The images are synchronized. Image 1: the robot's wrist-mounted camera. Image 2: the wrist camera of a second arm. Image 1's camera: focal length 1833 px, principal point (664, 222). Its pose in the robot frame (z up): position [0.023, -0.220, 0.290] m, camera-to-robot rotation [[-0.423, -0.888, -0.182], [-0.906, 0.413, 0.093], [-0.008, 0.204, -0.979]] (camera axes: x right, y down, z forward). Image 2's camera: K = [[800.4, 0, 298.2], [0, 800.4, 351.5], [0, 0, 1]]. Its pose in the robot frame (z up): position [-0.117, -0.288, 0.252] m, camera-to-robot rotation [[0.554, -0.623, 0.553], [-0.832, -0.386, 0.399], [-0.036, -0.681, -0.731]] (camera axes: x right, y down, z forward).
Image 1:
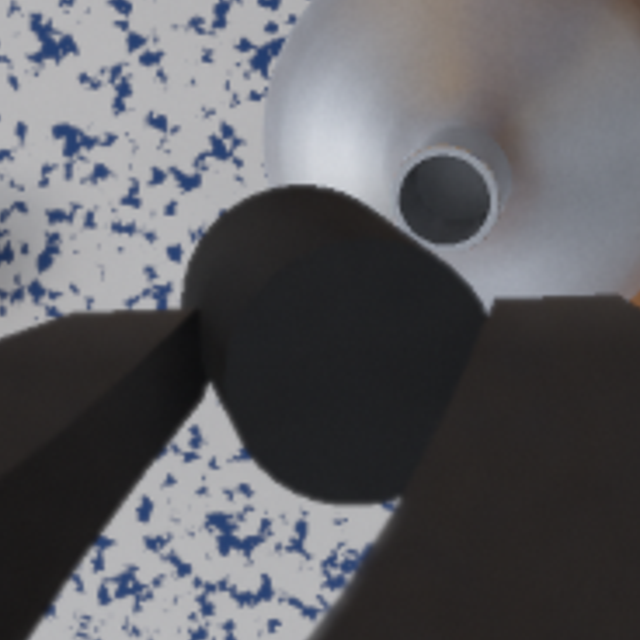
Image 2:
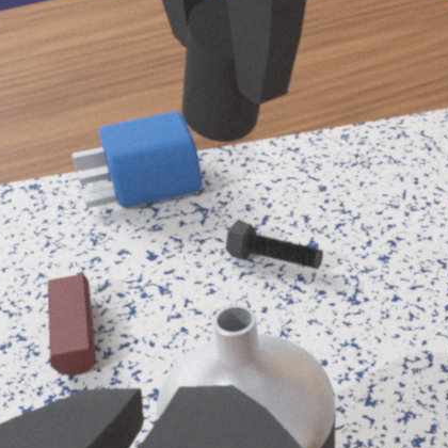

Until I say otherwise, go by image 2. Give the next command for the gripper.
Swing the grasped part's rear end 10° left and 19° away from the camera, pivoting on its leading end. Move the grasped part 2.8 mm left and 4.7 mm toward the camera. Then slide it straight on.
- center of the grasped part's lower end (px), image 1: (298, 297)
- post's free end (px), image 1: (444, 200)
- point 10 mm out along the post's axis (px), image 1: (432, 219)
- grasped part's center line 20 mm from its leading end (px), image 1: (351, 358)
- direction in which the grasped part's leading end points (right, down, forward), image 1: [-0.35, -0.16, 0.92]
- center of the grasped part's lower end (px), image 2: (220, 112)
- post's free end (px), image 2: (234, 319)
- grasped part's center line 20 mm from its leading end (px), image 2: (229, 43)
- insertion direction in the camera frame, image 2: [0.04, 0.68, 0.73]
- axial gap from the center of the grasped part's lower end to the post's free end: 59.9 mm
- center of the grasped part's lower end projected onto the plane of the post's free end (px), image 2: (243, 306)
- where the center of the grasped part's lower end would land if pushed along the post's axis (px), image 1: (413, 159)
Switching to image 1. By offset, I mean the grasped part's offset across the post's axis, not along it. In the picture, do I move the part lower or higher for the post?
Move it lower in the picture.
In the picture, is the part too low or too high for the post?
It's too high in the picture.
